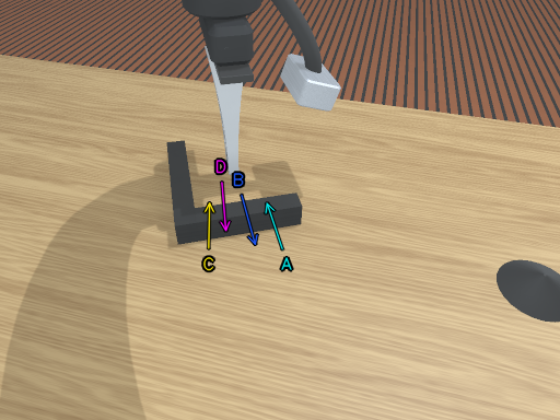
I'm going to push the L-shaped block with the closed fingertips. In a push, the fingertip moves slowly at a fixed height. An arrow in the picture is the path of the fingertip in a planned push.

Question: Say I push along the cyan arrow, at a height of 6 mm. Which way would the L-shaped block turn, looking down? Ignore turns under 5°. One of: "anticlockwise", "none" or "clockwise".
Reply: anticlockwise
